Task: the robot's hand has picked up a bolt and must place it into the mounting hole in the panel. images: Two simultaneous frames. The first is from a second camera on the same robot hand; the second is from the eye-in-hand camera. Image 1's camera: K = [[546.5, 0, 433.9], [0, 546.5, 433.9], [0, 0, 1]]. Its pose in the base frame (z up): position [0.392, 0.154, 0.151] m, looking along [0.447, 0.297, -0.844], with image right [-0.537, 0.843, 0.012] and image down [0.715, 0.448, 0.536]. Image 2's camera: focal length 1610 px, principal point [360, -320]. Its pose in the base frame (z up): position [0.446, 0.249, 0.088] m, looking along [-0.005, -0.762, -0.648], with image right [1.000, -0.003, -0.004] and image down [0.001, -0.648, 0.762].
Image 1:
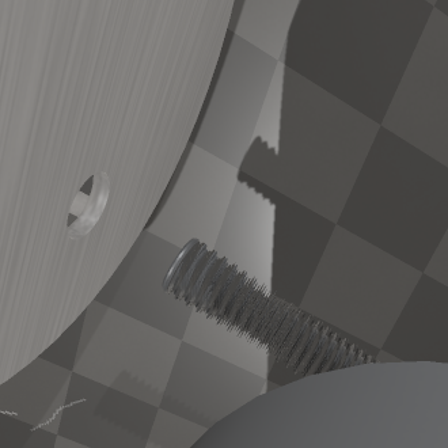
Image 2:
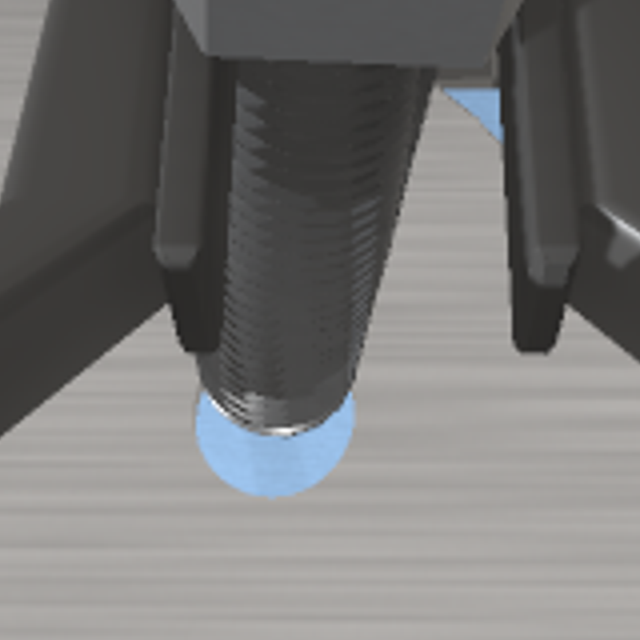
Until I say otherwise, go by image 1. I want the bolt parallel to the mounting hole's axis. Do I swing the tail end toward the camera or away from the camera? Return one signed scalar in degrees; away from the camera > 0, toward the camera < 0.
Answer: -3

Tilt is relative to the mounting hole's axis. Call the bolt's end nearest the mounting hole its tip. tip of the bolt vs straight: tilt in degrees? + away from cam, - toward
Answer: -3°

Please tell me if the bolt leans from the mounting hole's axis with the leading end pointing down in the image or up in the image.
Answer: up

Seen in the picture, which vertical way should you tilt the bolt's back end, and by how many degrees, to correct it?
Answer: Up, 5°

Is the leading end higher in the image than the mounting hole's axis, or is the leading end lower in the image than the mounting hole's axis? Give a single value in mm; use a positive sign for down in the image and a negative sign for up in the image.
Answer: 1.2
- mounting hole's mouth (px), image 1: [89, 206]
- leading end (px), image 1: [178, 263]
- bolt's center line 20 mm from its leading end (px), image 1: [275, 326]
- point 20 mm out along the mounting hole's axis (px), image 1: [200, 268]
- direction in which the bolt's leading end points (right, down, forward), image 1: [-0.79, -0.51, -0.34]
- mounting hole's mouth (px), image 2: [274, 409]
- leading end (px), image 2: [276, 352]
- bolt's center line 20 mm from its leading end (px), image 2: [292, 243]
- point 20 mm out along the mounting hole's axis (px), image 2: [261, 322]
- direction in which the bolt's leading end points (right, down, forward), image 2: [-0.09, 0.65, 0.75]
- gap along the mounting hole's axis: 16.5 mm
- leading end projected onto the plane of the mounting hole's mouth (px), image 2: [285, 421]
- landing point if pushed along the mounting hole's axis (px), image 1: [85, 212]

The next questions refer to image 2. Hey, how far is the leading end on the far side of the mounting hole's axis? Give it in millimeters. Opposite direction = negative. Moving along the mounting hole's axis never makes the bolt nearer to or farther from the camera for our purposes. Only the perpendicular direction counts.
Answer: -1.0
